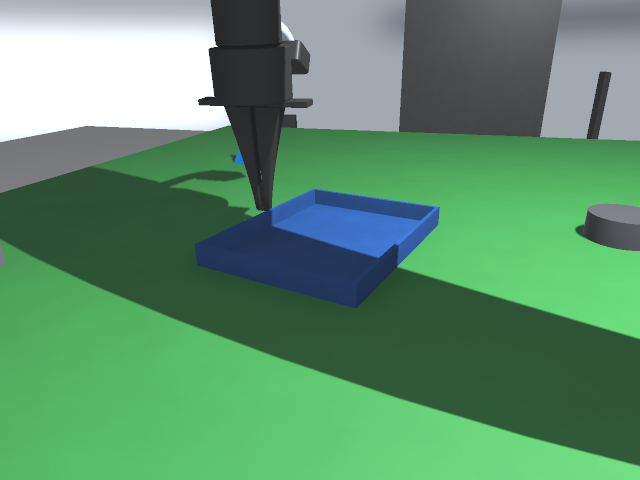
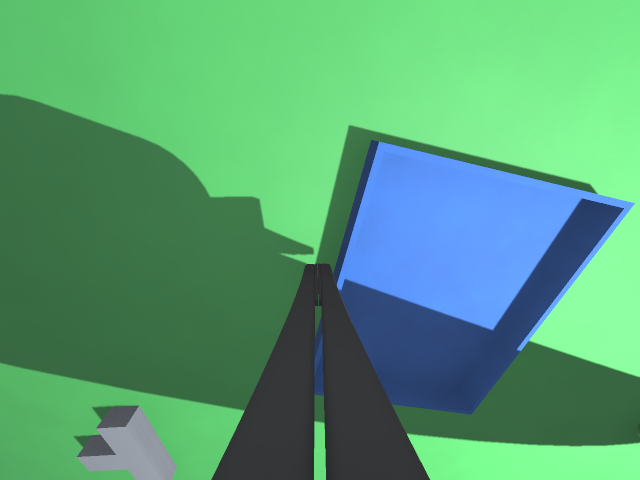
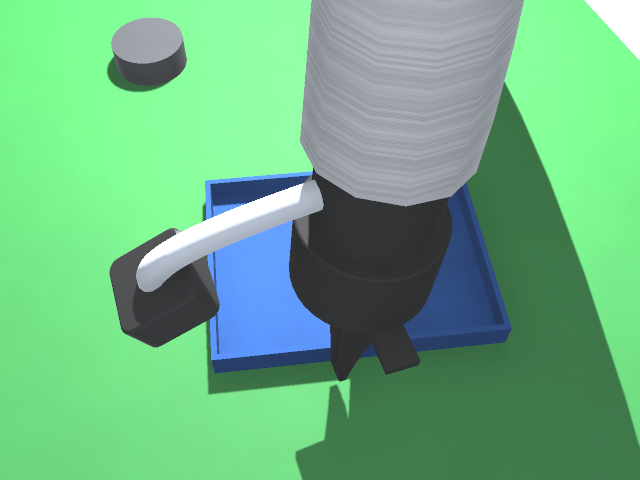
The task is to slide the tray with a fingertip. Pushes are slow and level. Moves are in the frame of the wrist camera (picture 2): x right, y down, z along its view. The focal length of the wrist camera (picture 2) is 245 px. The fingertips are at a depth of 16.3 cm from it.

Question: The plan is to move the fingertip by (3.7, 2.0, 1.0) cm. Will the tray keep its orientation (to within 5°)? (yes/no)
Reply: yes
